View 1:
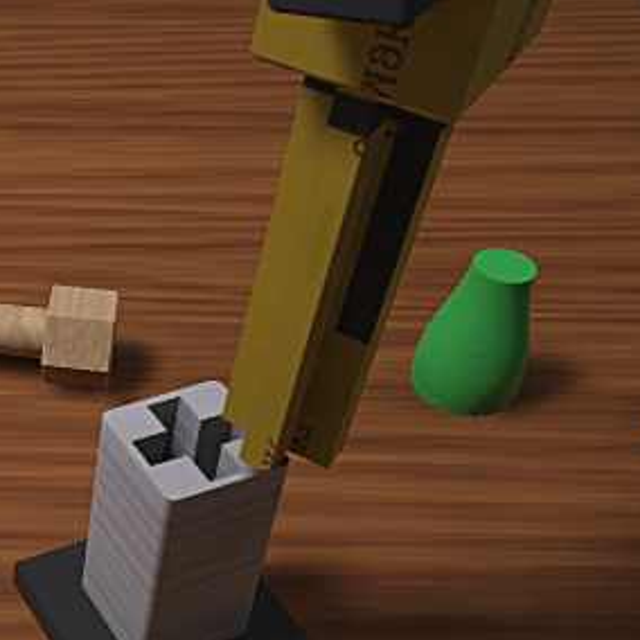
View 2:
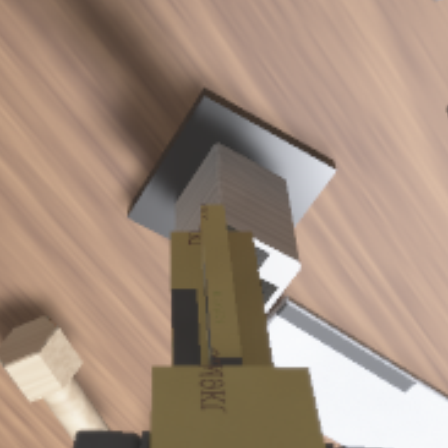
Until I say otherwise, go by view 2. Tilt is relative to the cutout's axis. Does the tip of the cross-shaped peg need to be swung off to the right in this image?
Yes.
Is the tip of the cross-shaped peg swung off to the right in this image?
No.
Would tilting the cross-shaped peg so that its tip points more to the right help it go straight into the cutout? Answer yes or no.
yes
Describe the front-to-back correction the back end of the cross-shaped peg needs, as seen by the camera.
Leaning away from the camera
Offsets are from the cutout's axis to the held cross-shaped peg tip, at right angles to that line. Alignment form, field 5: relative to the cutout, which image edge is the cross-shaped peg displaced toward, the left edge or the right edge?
Left edge
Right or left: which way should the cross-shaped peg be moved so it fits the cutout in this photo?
right
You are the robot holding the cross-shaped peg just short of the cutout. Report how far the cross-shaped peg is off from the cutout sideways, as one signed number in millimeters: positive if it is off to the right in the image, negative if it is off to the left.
-4.8 mm
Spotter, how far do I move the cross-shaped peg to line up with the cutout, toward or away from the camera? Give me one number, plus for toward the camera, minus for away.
-10.9 mm
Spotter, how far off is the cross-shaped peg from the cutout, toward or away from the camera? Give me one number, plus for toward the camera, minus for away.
+10.9 mm
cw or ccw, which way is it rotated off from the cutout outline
ccw
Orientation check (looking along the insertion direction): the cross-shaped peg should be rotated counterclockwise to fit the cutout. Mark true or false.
False
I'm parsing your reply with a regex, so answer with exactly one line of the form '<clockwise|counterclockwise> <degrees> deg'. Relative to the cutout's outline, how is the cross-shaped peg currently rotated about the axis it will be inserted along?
counterclockwise 29 deg
